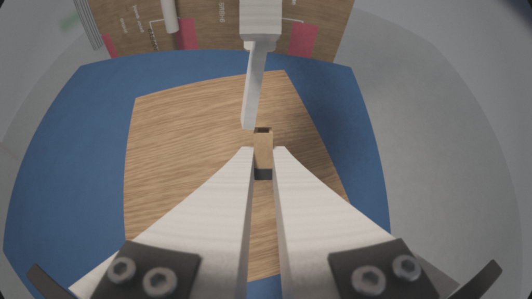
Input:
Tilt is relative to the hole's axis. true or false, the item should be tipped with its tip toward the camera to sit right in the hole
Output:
true
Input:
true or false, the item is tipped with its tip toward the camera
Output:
false
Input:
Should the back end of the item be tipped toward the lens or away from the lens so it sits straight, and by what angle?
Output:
Away from the lens, 11.5°
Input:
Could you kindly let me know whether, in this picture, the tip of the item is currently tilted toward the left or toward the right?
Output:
The tip is tilted toward the left.
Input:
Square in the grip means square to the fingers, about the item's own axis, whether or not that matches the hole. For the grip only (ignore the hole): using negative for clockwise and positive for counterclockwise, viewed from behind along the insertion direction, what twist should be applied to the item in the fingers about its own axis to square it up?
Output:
-11.6°
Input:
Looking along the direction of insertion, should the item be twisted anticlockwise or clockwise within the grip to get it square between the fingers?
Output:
clockwise
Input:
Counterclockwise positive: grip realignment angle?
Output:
-11.6°
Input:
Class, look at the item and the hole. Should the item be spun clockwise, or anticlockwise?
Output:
clockwise
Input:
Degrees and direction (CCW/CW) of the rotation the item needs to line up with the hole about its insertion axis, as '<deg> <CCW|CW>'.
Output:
12.0 CW
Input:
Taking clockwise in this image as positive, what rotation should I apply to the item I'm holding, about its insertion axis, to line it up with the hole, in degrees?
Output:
+12.0°
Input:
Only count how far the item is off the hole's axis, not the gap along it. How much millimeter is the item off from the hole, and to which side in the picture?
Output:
8 mm to the left
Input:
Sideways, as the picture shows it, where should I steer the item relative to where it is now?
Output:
Further right
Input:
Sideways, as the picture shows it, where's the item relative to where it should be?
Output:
Too far left
